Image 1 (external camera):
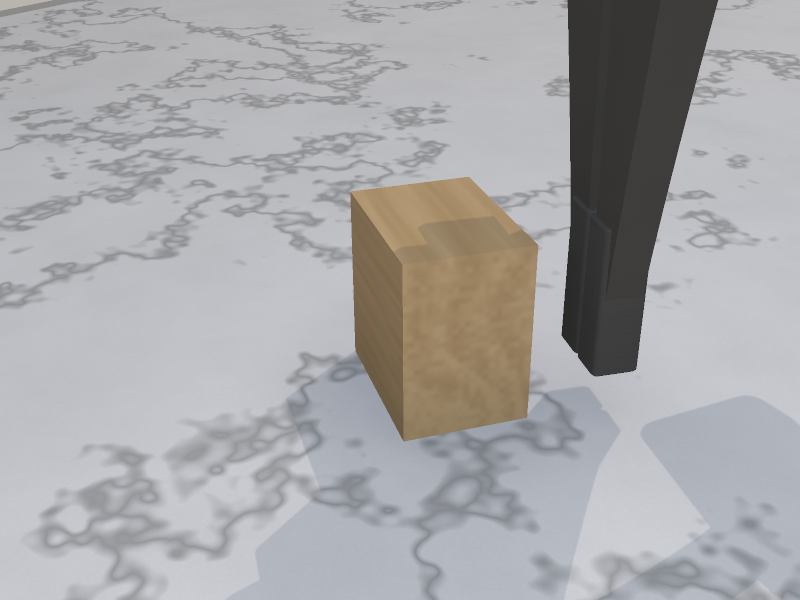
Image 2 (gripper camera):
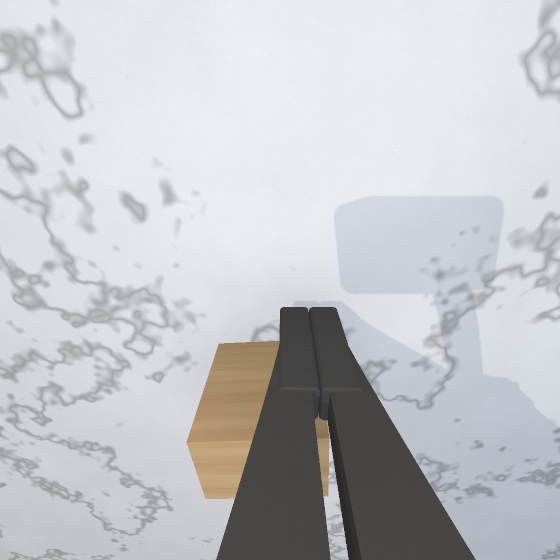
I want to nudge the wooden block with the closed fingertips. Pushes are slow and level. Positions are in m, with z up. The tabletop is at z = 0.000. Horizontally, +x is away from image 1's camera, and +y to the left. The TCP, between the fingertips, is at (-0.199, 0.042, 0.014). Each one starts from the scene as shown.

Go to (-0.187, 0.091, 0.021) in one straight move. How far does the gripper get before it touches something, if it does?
About 0.018 m

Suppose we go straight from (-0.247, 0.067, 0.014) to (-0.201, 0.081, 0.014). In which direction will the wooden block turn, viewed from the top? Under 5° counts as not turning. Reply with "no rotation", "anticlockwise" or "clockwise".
no rotation

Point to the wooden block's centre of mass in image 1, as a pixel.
(437, 303)

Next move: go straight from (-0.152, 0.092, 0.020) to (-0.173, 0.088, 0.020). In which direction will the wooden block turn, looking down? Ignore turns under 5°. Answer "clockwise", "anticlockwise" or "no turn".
no turn

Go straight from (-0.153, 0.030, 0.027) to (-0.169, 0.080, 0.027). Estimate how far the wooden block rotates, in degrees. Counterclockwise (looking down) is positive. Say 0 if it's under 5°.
18

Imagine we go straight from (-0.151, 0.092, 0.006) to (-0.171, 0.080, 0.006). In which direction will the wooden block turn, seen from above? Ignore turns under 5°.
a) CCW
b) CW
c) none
b

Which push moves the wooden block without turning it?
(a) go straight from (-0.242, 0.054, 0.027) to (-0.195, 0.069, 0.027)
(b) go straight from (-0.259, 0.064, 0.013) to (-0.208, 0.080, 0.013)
(b)

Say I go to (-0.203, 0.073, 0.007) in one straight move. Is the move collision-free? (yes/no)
no

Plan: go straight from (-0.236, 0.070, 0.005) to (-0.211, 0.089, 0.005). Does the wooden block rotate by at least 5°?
Yes

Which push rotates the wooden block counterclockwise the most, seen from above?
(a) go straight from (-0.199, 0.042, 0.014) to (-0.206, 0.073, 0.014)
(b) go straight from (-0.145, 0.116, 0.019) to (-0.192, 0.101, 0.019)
(b)
